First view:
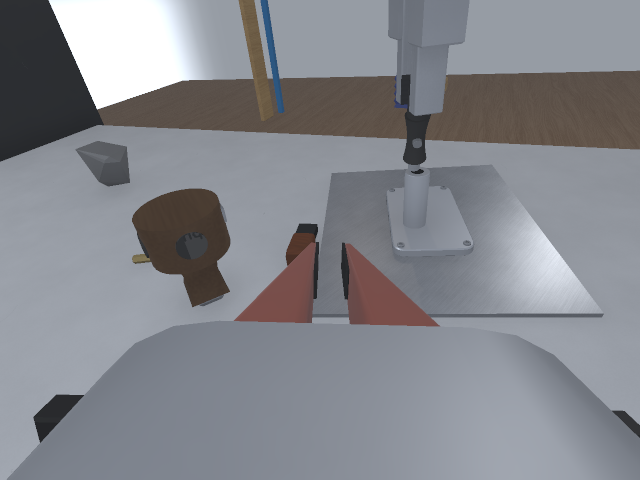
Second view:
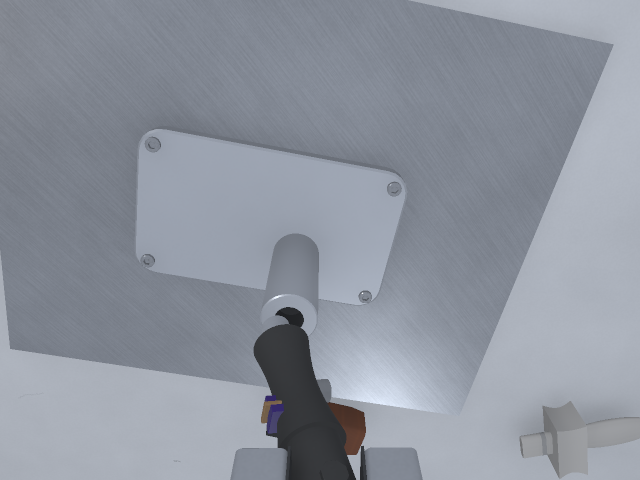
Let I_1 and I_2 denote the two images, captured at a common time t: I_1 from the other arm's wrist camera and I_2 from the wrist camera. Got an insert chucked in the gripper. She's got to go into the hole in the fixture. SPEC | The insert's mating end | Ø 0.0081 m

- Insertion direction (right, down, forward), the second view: [0.00, -0.42, 0.91]

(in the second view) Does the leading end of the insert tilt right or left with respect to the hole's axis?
Left

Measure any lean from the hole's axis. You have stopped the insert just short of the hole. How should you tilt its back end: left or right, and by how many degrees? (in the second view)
Left, 17°

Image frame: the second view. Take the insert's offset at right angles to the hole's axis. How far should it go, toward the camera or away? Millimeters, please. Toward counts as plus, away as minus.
+2.0 mm

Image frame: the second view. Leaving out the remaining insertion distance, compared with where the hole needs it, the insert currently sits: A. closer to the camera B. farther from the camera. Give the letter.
B
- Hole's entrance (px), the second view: [289, 319]
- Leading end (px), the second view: [275, 326]
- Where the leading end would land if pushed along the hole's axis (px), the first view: [413, 169]
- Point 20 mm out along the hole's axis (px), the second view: [284, 364]
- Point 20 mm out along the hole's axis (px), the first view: [419, 143]

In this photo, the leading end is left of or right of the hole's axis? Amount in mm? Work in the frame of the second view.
3.8 mm left

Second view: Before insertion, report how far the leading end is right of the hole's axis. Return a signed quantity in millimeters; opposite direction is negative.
-3.8
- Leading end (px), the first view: [413, 167]
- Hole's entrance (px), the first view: [417, 171]
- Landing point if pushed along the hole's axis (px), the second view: [275, 323]
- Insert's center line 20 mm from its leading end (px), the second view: [290, 375]
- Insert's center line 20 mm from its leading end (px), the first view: [415, 144]

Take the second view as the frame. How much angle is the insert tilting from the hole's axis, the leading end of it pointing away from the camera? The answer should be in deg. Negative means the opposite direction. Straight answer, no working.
-3
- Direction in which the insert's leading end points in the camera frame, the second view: [-0.27, -0.48, 0.83]
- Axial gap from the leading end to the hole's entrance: 1.3 mm

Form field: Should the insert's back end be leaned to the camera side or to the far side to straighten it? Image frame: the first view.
The back end should be leaned 17° to the far side.

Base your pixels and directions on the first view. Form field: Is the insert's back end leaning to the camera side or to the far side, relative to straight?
The back end leans 17° to the camera side.
